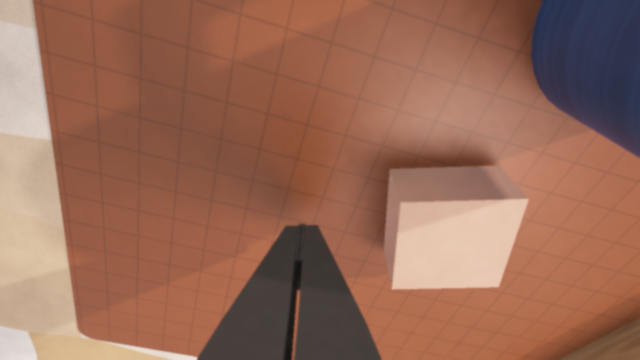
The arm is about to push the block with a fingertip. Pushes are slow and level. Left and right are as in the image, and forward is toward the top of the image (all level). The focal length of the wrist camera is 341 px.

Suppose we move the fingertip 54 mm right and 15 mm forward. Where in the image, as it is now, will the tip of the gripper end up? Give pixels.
(446, 209)

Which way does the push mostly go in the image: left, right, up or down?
right

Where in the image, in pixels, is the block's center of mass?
(444, 228)

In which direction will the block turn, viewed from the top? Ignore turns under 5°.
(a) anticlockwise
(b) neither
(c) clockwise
c

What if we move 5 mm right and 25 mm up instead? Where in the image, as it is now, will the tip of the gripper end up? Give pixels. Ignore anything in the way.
(312, 288)

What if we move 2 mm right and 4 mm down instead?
(308, 231)
